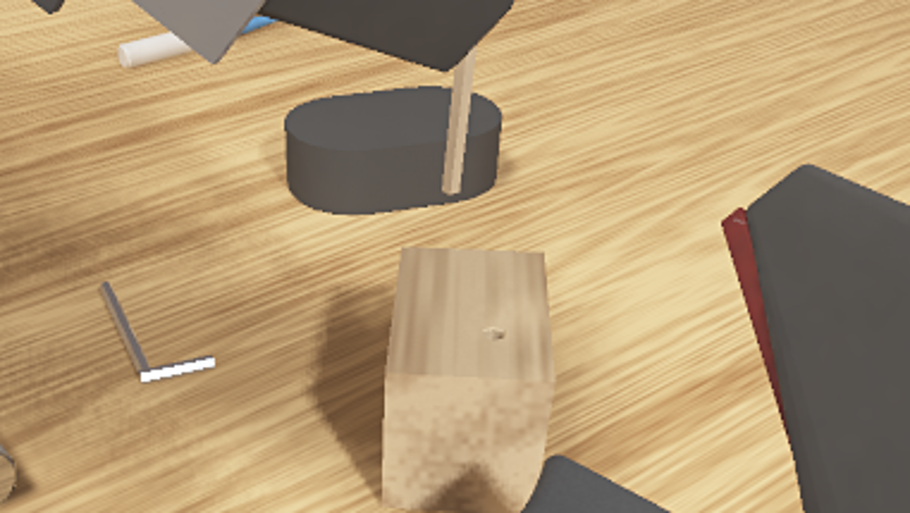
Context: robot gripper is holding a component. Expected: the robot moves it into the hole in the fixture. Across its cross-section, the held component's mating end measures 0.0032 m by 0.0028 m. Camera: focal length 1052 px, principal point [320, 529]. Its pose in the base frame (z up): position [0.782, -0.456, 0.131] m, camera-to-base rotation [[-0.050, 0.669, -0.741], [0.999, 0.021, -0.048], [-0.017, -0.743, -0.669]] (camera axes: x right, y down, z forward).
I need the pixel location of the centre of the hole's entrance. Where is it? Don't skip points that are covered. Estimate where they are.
[493, 333]
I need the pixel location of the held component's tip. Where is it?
[450, 189]
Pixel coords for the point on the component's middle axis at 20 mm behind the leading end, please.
[463, 75]
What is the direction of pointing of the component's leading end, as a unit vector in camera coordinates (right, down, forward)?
[0.00, 0.59, 0.81]
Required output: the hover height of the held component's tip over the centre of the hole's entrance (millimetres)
26.1 mm
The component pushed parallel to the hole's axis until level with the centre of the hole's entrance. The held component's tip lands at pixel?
[441, 327]
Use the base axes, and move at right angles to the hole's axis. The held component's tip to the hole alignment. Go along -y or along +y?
+y
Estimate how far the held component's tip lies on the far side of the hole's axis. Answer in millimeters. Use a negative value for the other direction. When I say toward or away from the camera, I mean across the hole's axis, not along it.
0.8
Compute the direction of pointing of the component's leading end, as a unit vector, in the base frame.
[-0.21, -0.02, -0.98]
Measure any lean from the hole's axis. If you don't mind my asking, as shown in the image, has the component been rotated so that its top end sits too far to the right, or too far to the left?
Its top end sits 2° too far to the right.
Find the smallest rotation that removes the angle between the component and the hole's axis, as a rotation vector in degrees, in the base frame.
[1, -12, 0]
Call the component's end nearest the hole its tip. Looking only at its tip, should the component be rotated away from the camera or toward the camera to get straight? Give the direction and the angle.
Toward the camera, 12°
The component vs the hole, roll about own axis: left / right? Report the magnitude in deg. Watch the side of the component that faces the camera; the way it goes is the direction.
Can't tell exactly from this view: probably between 27 deg left and 29 deg right. A closer look or another angle would help.
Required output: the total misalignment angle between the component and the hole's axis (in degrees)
12 deg
